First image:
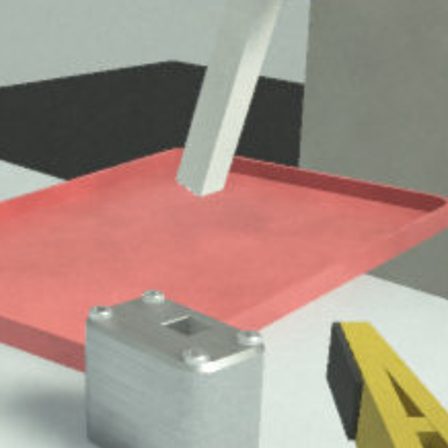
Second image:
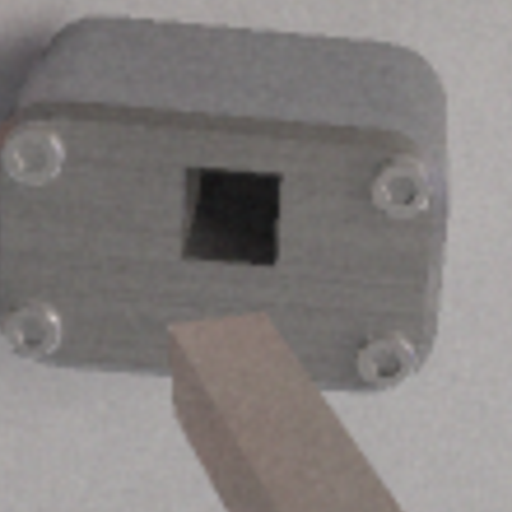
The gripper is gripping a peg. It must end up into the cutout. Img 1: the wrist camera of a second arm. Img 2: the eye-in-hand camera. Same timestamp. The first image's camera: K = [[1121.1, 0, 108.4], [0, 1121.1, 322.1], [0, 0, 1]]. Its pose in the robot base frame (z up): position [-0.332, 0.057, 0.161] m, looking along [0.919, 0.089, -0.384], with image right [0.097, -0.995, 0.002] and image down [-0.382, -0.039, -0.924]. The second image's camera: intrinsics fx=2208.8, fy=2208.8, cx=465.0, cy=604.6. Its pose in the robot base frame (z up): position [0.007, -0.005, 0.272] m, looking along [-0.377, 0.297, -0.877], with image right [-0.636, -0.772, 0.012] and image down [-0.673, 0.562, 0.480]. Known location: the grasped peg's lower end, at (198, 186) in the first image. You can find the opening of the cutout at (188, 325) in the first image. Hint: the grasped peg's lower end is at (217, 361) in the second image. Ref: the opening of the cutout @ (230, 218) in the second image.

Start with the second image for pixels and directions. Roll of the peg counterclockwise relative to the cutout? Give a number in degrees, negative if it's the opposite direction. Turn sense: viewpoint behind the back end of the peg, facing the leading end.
+5
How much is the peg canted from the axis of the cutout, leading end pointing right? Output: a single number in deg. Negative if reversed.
-19
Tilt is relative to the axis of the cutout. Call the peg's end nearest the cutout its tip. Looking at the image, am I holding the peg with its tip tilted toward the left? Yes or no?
Yes
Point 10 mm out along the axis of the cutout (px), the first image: (189, 292)
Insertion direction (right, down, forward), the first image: [0.00, 0.92, 0.38]
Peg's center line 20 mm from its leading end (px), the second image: (273, 452)
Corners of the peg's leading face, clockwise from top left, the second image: (173, 327), (257, 316), (260, 394), (178, 405)
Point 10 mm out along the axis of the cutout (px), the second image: (222, 248)
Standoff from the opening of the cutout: 40.9 mm
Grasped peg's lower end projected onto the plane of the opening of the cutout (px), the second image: (249, 218)
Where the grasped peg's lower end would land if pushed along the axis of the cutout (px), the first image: (193, 327)
